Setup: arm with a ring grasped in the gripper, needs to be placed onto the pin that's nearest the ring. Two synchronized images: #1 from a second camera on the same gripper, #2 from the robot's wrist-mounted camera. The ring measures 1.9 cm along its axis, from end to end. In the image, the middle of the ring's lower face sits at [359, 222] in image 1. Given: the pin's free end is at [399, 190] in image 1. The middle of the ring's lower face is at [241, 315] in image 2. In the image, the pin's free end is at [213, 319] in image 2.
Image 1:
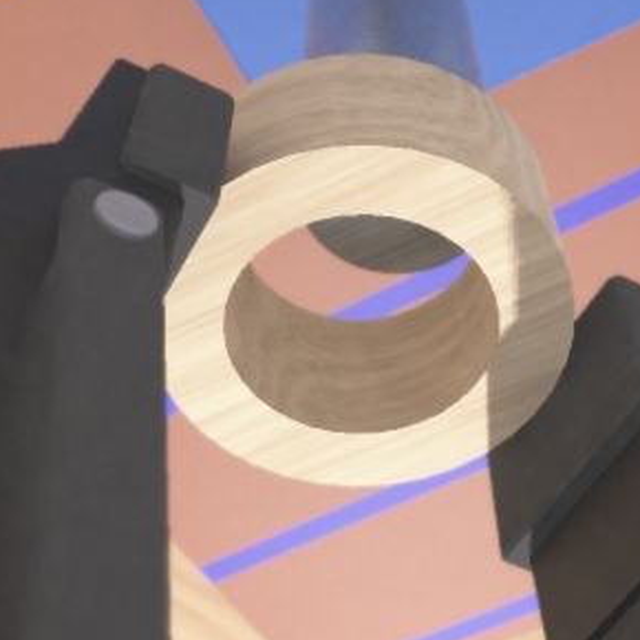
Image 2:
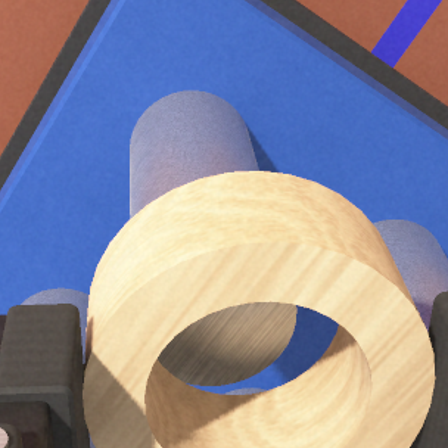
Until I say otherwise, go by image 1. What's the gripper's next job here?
Shift the ring 4.6 mm to the right. Then slide it straight on.
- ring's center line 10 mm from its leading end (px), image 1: [360, 276]
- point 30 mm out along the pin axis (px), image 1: [412, 366]
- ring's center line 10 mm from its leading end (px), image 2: [249, 357]
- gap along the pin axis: 4.4 mm
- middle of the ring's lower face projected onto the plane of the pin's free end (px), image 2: [238, 297]
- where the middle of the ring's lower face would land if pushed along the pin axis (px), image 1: [359, 200]
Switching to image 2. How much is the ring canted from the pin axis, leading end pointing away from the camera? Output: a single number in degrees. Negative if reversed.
0
